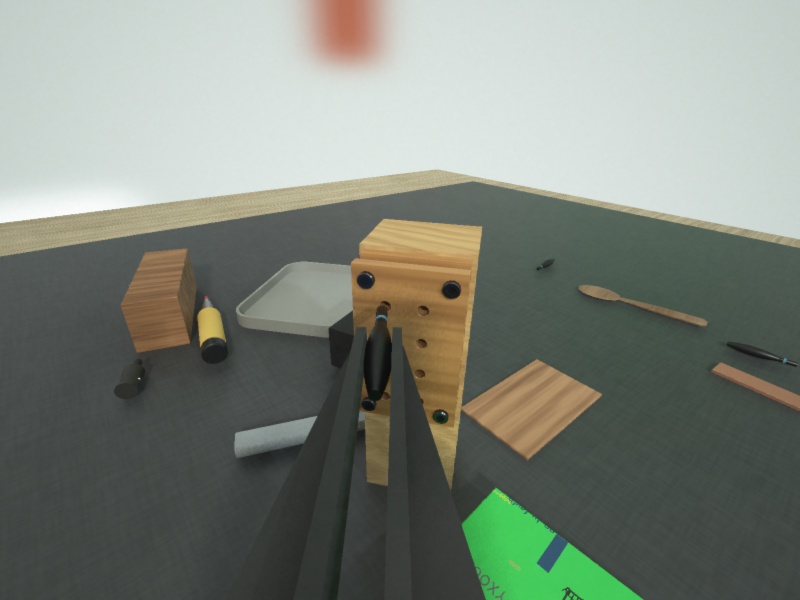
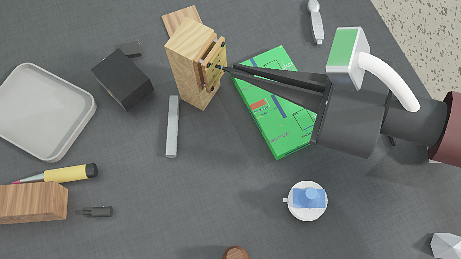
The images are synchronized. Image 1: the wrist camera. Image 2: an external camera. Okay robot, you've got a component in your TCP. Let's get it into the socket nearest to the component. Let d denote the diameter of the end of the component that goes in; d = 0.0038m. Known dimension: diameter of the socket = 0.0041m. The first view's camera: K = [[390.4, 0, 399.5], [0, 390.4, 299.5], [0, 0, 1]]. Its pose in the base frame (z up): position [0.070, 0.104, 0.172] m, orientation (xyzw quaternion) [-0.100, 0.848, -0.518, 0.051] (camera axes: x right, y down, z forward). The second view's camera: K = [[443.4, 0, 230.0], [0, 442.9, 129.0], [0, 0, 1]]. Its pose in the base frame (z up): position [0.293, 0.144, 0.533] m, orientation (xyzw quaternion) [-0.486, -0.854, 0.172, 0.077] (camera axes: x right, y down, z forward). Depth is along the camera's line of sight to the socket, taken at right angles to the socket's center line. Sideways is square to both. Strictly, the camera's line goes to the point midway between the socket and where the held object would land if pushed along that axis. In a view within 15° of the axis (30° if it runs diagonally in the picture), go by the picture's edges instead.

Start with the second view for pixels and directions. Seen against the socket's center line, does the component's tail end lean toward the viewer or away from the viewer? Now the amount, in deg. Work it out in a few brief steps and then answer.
If it were straight, the component would be seen about 72° from end-on
It's seen about 78° from end-on
Its tail end leans 78 - 72 = 6° away from the viewer, so its tip points toward the viewer
Answer: Away, 6°
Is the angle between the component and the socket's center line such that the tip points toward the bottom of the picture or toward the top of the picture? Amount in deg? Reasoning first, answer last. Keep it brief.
Tip at (215, 65)
30 mm back along its center line: (241, 73)
If it were straight, that would be at (239, 78)
The difference has a component of 5.7 px toward the top of the picture
At about 0.93 px/mm, that's 5.7 / 0.93 = 6.1 mm
Its tail end leans asin(6.1 / 30) = 12° that way, so its tip points toward the bottom of the picture
Answer: Down, 12°
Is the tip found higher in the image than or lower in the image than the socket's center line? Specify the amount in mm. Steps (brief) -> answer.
Tip at (215, 65), socket at (211, 64)
Gap along the axis ≈ 4.9 mm
Pushed straight in, it lands at (211, 64)
Its miss has a component of 0.7 px toward the top of the picture
Scale that way ≈ 0.91 px/mm
Offset = 0.7 / 0.91 = 0.8 mm
Answer: Higher, 0.8 mm
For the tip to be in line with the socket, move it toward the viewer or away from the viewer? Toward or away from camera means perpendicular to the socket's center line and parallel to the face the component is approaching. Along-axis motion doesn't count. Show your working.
The second view: tip at (215, 65), socket at (211, 64)
The first view: tip at (382, 310), socket at (384, 306)
Let g be the gap along the axis, d the offset away from the second view's camera, and s the offset downward in the second view
s ≈ -0.7 mm
In the second view it looks 4.3 mm out along the axis: 0.95 g + 0.32 d = 4.3
In the first view it looks -0.3 mm across the axis (right is positive): 0.76 d - 0.65 s = -0.3
Solving: g = 4.9 mm, d = -1.0 mm
Answer: Away
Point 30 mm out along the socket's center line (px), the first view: (358, 353)
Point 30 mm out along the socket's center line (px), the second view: (235, 76)
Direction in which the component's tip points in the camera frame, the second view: [-0.95, -0.28, 0.15]
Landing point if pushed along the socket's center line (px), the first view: (385, 303)
